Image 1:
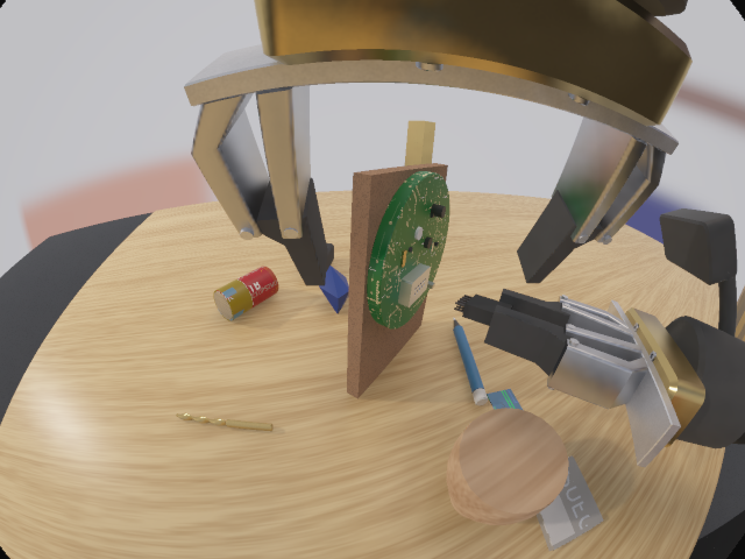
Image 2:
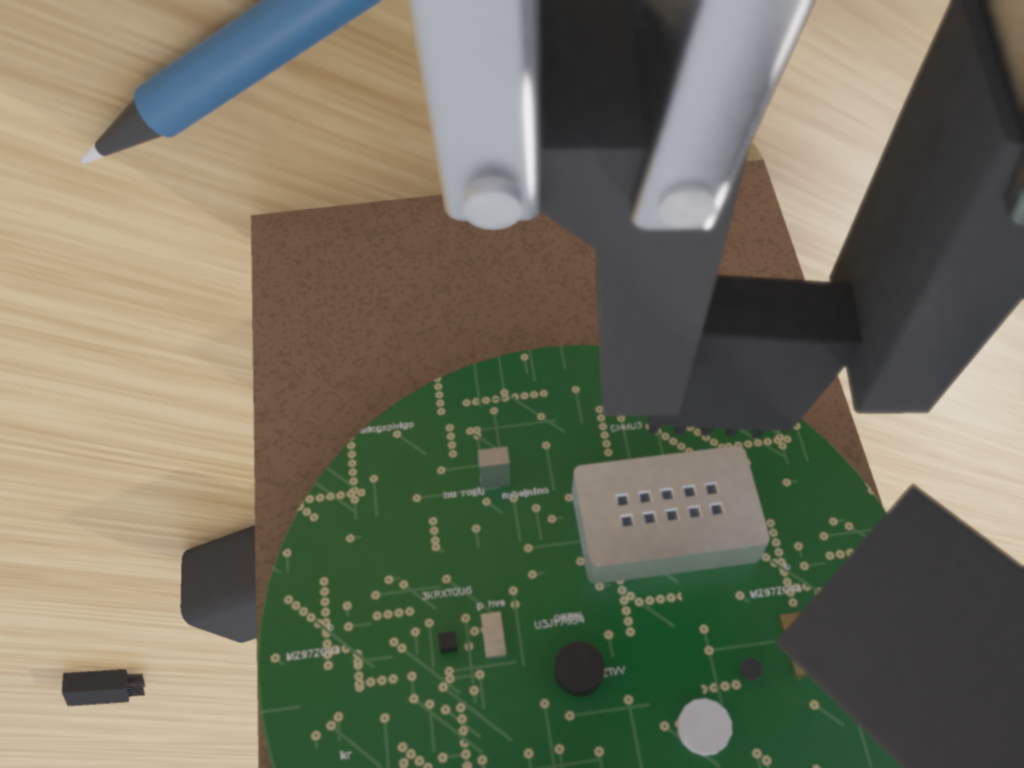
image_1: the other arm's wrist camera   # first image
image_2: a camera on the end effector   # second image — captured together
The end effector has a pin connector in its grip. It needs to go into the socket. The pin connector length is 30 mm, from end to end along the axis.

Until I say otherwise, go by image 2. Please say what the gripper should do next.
Swing the pin connector's back end 8° to the left and 3° away from the viewer, pivoting on its tip. Turn it 7° anticlockwise, as seen from its back end. Shift the pin connector 1 mm to the left and 1 mm toward the viewer. Then guide it straight in.

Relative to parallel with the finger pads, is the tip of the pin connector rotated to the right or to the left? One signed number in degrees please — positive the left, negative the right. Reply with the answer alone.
7
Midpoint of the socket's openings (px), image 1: (420, 286)
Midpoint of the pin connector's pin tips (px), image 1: (459, 301)
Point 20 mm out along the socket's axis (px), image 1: (450, 297)
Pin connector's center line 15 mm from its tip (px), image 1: (483, 309)
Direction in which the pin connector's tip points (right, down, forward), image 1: [-0.77, -0.26, 0.58]
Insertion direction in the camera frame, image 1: [-0.83, -0.31, 0.46]
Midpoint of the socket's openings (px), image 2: (669, 504)
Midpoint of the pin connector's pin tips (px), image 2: (703, 420)
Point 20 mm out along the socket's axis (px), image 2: (686, 442)
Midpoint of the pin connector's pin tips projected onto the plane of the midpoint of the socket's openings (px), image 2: (678, 503)
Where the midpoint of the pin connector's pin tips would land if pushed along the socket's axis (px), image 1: (419, 287)

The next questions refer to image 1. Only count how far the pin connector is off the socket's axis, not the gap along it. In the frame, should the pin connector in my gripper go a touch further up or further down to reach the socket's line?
up

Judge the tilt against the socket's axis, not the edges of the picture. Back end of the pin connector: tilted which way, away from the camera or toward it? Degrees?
Toward the camera, 8°

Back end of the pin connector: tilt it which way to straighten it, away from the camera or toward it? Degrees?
Away from the camera, 8°
